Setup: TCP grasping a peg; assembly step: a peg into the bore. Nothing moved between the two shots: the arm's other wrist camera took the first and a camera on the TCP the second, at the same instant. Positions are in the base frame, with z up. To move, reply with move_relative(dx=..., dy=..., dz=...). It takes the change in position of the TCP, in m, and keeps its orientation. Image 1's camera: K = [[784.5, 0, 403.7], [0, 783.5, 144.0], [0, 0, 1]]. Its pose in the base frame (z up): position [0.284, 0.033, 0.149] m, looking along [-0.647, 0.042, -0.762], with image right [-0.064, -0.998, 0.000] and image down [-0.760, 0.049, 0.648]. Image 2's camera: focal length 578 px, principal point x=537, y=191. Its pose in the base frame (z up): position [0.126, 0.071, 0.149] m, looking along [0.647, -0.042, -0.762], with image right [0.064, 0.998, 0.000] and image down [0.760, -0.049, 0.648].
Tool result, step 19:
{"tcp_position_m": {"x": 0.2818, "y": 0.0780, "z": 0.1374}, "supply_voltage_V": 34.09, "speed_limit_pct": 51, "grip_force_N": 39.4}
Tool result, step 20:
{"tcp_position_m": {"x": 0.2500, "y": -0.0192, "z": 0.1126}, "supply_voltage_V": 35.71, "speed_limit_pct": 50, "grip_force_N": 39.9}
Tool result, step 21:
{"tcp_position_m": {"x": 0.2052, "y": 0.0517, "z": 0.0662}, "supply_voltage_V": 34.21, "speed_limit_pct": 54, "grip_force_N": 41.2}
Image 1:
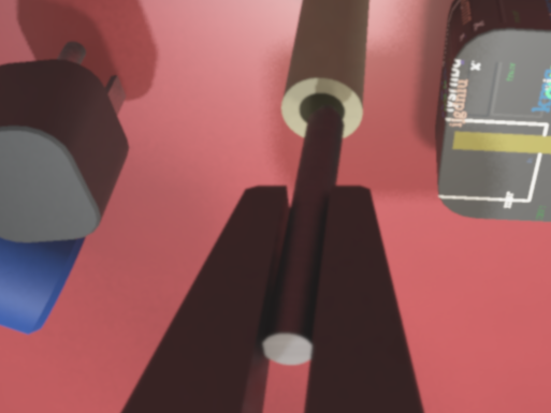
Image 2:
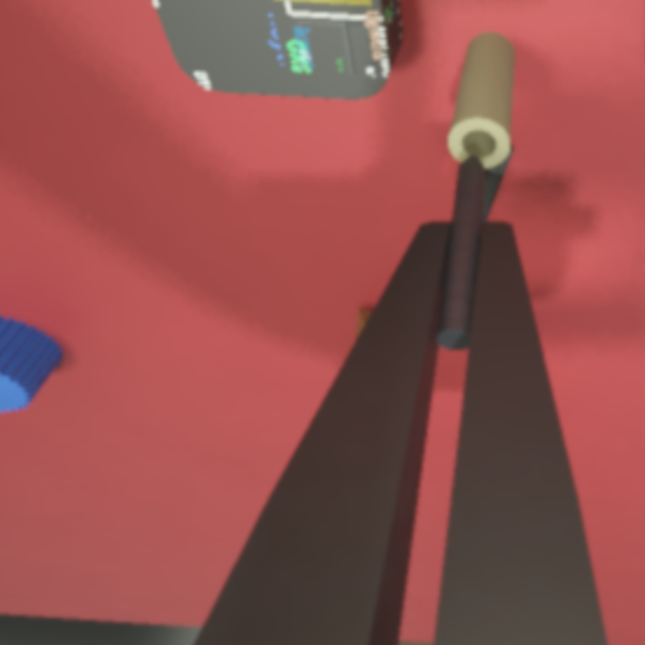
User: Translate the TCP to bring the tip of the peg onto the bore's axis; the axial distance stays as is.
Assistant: move_relative(dx=-0.0022, dy=0.0015, dz=0.0000)
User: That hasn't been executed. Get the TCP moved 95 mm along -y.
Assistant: move_relative(dx=0.0000, dy=-0.0950, dz=0.0000)
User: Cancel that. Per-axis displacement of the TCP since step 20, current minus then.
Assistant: {"x": -0.0448, "y": 0.0709, "z": -0.0464}
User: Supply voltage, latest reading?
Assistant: 34.21 V
